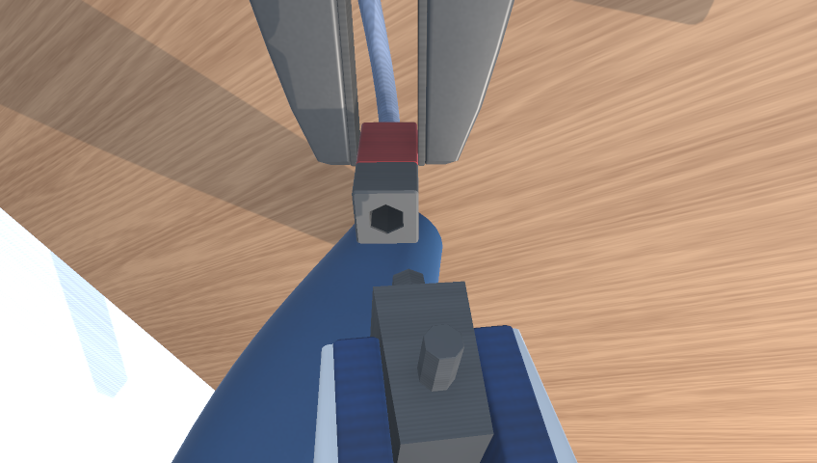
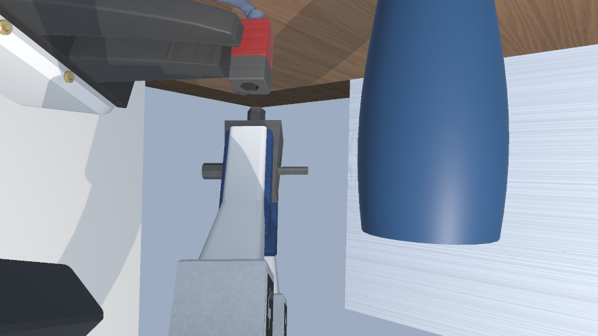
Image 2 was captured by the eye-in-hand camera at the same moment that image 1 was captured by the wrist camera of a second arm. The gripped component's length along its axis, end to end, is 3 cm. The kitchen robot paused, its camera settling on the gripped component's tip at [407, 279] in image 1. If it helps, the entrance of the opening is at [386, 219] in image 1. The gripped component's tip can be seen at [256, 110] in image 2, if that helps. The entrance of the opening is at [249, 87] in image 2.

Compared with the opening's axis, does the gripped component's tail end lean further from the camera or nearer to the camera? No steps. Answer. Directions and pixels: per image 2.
Nearer
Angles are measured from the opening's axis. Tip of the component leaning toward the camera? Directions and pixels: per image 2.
No
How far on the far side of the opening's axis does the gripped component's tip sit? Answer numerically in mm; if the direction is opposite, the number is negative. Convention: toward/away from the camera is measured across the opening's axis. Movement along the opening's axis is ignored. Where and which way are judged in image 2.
-4.7
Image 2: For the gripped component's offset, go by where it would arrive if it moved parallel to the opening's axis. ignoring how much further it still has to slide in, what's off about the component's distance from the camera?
it's too close
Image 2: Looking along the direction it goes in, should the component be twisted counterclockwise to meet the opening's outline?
Yes.
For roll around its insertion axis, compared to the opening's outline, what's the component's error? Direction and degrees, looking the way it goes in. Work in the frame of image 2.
Clockwise 5°
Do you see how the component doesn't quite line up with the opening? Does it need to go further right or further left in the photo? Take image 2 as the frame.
It needs to go further left.
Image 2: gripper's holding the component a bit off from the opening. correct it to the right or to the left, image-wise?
to the left
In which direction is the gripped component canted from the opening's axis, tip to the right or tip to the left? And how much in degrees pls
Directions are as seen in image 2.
Left, 1°
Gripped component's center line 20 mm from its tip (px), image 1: [426, 387]
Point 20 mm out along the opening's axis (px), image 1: [381, 305]
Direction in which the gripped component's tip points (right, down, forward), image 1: [-0.14, -0.71, 0.69]
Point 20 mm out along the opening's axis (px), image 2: [244, 140]
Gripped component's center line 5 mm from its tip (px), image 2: [255, 123]
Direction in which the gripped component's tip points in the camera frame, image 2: [0.00, -0.91, 0.42]
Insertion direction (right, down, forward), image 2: [0.05, -0.96, 0.28]
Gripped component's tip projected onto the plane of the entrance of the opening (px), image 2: [259, 81]
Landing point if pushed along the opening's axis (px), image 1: [407, 236]
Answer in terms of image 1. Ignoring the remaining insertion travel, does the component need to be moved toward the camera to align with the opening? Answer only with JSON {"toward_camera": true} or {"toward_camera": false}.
{"toward_camera": true}
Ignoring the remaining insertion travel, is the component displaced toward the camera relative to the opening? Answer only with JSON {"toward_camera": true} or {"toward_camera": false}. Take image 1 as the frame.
{"toward_camera": false}
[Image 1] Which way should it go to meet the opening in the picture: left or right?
Left
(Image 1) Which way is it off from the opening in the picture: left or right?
Right
